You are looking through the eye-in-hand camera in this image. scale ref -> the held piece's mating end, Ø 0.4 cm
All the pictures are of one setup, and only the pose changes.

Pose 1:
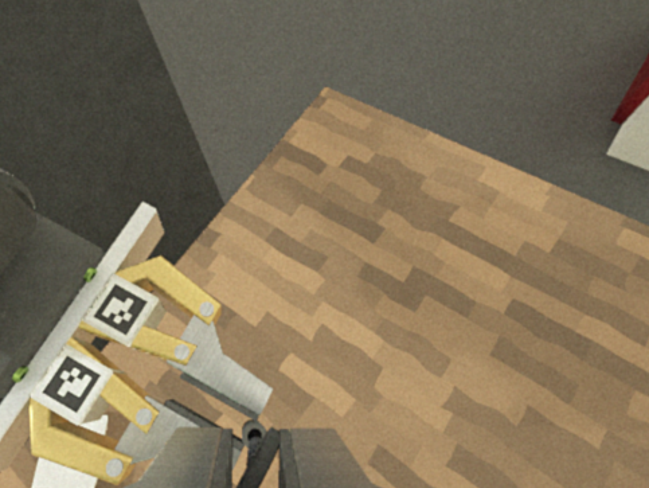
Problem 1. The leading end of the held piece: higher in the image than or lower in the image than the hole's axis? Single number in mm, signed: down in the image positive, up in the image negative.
1.1

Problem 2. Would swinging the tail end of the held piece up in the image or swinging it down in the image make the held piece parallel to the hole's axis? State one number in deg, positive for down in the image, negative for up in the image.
-2.8

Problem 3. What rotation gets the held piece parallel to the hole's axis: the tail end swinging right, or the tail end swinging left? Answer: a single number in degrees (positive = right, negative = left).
2.0

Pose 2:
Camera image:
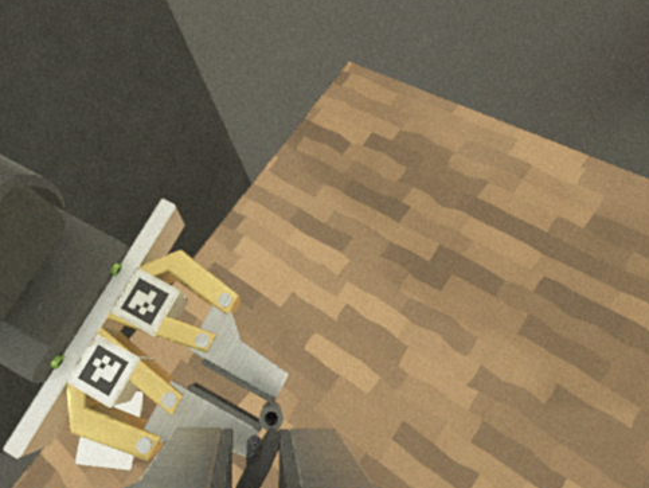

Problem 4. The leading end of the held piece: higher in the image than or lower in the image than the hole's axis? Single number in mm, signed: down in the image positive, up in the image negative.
3.7

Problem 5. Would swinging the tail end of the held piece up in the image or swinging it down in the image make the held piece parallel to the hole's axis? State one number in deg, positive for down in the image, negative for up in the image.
-0.8

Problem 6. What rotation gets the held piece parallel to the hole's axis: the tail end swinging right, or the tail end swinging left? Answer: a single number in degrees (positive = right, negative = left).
-3.0

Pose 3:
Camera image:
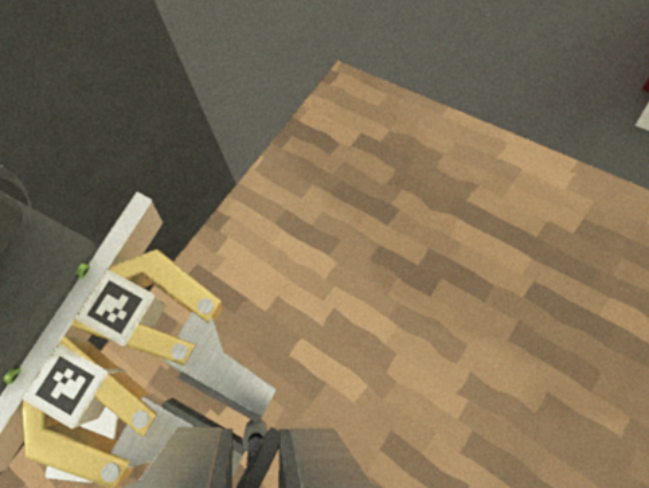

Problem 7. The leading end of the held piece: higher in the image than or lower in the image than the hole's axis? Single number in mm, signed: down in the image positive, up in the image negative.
0.0

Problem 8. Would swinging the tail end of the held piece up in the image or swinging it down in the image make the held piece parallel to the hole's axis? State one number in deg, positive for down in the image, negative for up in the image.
0.0

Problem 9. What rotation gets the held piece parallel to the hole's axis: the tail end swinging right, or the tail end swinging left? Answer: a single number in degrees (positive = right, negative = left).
0.0

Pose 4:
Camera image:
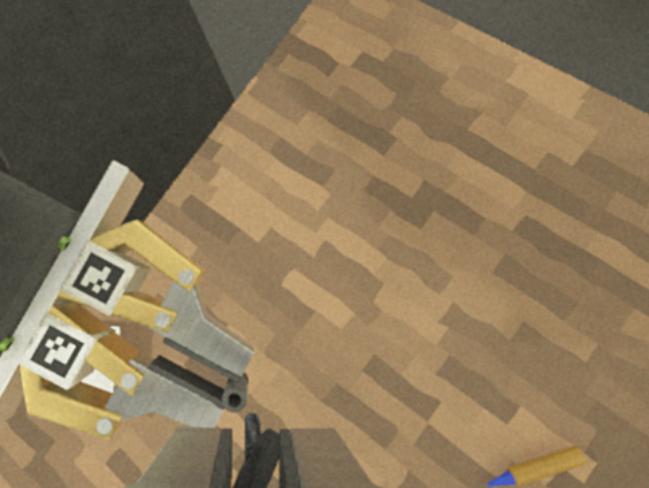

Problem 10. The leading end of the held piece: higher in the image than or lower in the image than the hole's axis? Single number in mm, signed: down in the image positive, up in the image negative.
0.0

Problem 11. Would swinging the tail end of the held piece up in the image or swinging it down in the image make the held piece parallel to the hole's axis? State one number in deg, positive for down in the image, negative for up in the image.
-0.1

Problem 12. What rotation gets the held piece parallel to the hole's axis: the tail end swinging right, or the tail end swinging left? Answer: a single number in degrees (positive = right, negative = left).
-1.8

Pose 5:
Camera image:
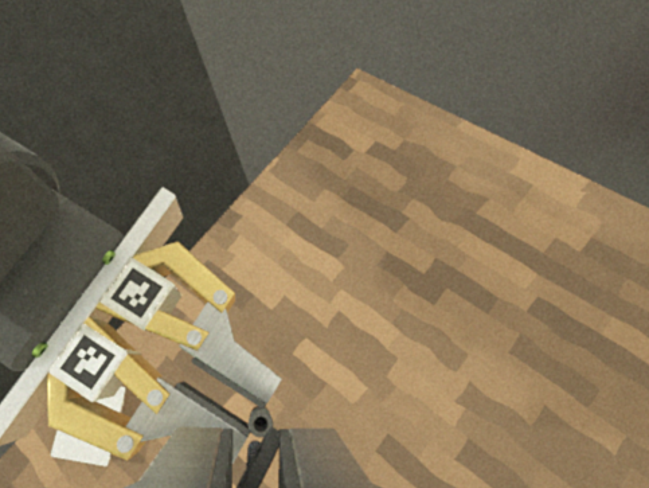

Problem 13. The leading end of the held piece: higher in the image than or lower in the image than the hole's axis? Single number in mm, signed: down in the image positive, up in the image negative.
4.1

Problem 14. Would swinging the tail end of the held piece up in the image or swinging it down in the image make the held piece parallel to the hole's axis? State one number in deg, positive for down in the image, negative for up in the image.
1.4

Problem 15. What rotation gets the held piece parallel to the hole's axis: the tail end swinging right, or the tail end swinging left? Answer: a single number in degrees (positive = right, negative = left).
-0.4

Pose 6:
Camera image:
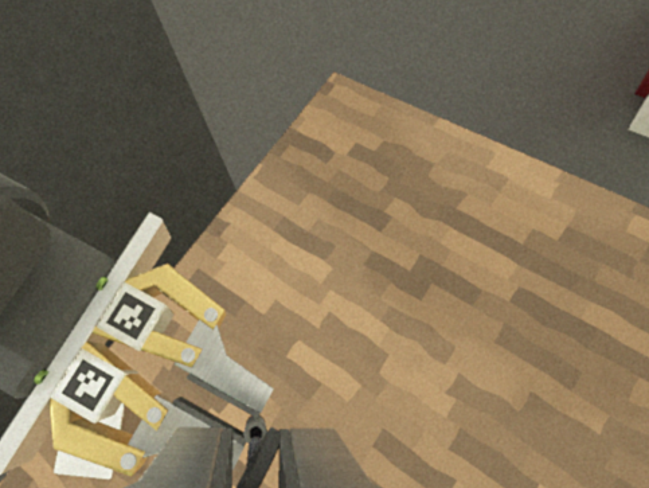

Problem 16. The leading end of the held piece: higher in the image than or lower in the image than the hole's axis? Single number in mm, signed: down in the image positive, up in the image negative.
-0.1

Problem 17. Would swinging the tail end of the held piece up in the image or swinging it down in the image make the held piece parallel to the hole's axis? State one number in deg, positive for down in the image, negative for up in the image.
0.0

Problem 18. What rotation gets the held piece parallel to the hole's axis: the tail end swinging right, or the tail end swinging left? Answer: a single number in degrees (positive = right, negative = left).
0.2

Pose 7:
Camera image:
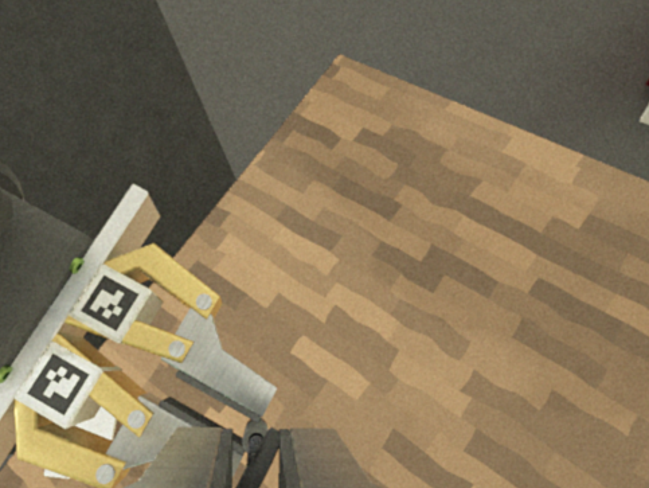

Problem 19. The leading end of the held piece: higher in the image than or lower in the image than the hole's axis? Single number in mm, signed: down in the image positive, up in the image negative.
0.0

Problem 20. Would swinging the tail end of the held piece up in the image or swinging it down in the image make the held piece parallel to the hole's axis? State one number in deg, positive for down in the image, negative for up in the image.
-0.4

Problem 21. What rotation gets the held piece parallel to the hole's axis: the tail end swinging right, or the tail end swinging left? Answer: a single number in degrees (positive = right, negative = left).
0.1

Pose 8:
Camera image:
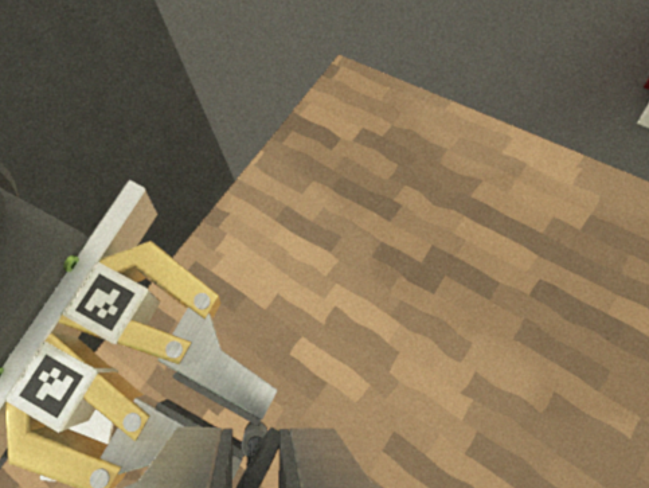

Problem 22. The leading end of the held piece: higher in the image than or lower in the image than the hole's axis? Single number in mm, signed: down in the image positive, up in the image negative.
0.0

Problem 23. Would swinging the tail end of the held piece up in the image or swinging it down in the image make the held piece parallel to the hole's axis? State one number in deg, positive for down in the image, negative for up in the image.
0.1

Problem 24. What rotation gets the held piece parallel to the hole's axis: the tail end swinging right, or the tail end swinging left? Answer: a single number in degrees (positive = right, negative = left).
0.1
